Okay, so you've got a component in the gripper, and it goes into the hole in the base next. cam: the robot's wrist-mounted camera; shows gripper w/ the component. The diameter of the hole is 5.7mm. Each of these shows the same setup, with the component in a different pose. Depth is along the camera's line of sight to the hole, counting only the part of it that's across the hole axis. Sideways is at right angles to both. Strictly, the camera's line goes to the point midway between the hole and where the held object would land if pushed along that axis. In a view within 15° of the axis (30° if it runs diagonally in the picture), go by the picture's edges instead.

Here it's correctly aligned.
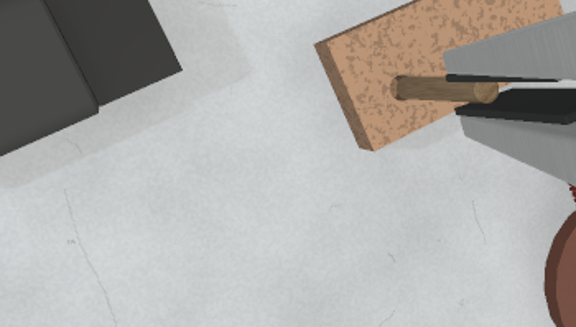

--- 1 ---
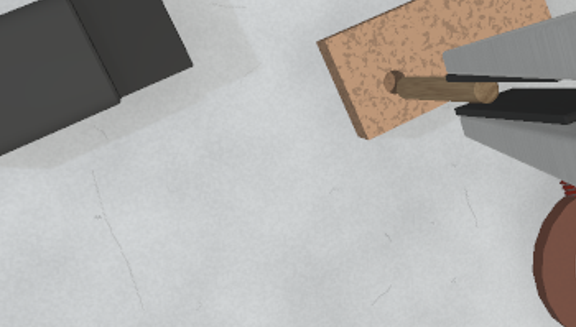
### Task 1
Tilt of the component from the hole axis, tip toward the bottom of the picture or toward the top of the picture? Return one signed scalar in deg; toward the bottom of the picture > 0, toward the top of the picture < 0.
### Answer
1

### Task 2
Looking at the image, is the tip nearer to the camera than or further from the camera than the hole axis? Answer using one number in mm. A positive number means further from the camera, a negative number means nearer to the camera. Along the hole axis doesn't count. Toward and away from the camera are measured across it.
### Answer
-3.1

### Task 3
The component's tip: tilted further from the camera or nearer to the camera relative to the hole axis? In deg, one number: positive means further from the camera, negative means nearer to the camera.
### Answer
-4
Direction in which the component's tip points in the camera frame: [-0.41, -0.04, 0.91]

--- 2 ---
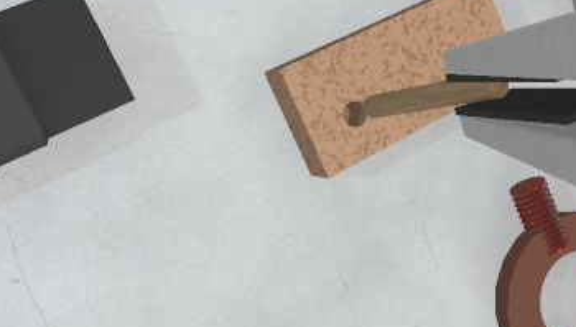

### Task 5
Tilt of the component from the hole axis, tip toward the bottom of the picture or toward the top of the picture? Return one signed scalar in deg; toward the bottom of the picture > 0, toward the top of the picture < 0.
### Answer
4

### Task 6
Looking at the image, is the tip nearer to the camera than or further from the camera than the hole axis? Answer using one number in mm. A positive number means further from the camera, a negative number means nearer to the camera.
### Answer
-0.5

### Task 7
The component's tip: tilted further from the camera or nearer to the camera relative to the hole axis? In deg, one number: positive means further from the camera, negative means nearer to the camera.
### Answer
-10
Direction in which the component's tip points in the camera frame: [-0.64, 0.09, 0.76]

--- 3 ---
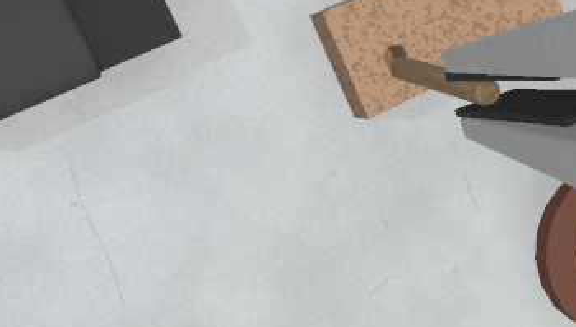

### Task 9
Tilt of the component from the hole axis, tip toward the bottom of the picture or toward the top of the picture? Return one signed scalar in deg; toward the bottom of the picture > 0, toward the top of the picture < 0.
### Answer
-8

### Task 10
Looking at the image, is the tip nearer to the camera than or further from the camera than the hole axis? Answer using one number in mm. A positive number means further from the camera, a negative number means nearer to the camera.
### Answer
-2.5

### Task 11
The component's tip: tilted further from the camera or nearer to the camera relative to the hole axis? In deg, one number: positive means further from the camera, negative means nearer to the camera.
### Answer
-2
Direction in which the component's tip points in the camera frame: [-0.45, -0.16, 0.88]

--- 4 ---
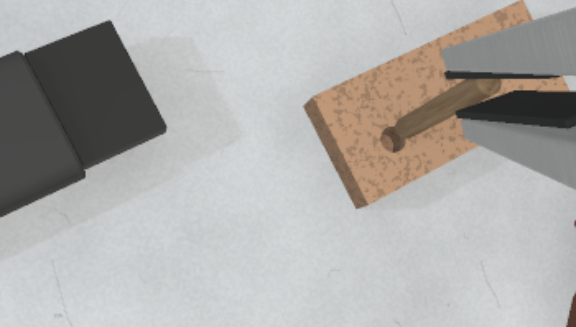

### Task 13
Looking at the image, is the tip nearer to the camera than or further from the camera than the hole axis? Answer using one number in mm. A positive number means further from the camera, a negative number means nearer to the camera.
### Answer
2.8

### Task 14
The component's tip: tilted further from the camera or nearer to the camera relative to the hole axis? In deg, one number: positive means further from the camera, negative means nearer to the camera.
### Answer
-5
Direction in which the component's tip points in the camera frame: [-0.42, 0.22, 0.88]

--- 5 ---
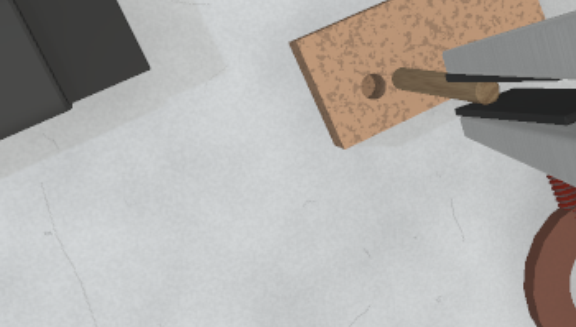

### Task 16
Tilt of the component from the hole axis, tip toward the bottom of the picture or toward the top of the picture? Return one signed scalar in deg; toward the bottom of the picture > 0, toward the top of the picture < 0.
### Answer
-2

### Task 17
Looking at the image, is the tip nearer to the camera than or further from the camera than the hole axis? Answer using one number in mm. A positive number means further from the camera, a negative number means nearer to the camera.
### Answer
4.4

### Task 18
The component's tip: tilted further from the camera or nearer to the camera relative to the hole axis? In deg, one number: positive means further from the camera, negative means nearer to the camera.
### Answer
-6
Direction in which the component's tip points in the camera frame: [-0.44, -0.09, 0.89]

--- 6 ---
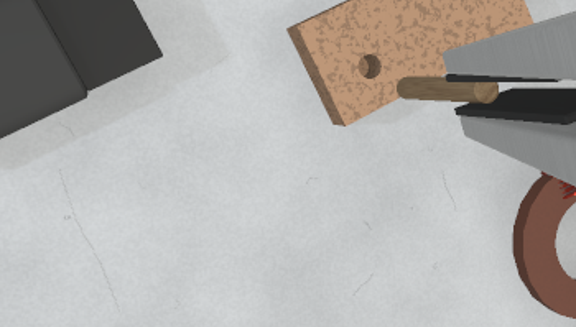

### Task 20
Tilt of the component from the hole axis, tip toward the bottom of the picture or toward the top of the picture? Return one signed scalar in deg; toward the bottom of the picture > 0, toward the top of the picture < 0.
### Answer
0

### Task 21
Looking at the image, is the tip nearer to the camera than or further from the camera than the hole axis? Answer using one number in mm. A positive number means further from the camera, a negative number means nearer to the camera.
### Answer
1.9

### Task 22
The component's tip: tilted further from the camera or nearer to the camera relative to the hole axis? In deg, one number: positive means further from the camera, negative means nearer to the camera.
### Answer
0
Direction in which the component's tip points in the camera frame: [-0.41, -0.04, 0.91]
